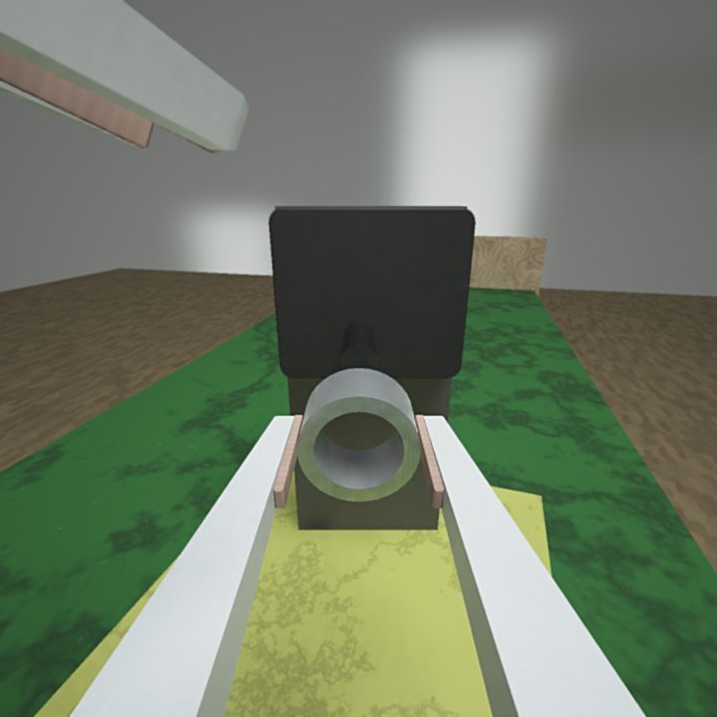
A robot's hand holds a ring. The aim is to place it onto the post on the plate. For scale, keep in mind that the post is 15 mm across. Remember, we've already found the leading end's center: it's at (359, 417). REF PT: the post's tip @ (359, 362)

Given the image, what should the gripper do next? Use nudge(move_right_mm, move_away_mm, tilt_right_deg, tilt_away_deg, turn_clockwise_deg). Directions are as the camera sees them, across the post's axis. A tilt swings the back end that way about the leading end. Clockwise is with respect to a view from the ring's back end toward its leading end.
nudge(0.1, -1.9, 0, 0, 0)
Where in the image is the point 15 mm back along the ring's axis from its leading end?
(358, 443)
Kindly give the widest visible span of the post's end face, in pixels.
36 px
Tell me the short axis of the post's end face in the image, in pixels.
34 px
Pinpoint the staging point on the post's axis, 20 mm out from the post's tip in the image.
(359, 382)
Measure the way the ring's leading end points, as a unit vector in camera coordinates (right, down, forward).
[0.00, -0.38, 0.93]
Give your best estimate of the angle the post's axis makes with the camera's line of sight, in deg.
22°
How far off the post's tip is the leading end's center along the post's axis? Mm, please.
42.3 mm
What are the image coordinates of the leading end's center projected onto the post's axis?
(359, 411)
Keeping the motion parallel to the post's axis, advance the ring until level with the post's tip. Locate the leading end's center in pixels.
(359, 366)
